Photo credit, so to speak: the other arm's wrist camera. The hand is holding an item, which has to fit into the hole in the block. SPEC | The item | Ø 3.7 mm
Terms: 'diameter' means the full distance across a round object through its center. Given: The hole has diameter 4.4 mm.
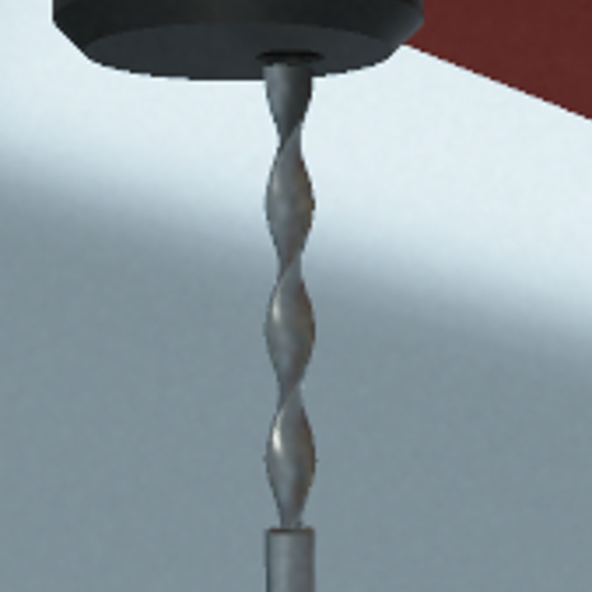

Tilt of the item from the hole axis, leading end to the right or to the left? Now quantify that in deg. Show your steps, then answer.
Leading end at (289, 67)
30 mm back along its center line: (290, 476)
If it were straight, that would be at (290, 476)
The difference has a component of 0.0 px to the right
At about 13.84 px/mm, that's 0.0 / 13.84 = 0.0 mm
Its rear end leans asin(0.0 / 30) = 0° that way
Answer: 0°
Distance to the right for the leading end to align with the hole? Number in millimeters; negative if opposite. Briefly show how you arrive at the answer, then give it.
Leading end at (289, 67), hole at (290, 57)
Gap along the axis ≈ 0.1 mm
Pushed straight in, it lands at (289, 65)
Its miss has a component of 1.3 px to the left
Scale that way ≈ 13.62 px/mm
Offset = 1.3 / 13.62 = 0.1 mm
Answer: +0.1
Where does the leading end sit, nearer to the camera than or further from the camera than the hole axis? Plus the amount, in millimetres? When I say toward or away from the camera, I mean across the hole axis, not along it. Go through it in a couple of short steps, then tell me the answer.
Leading end at (289, 67), hole at (290, 57)
Gap along the axis ≈ 0.1 mm
Pushed straight in, it lands at (289, 65)
Its miss has a component of 8.6 px further from the camera
Scale that way ≈ 2.52 px/mm
Offset = 8.6 / 2.52 = 3.4 mm
Answer: Further, 3.4 mm
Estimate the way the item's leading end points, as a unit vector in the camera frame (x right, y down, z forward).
[0.00, -0.99, 0.12]
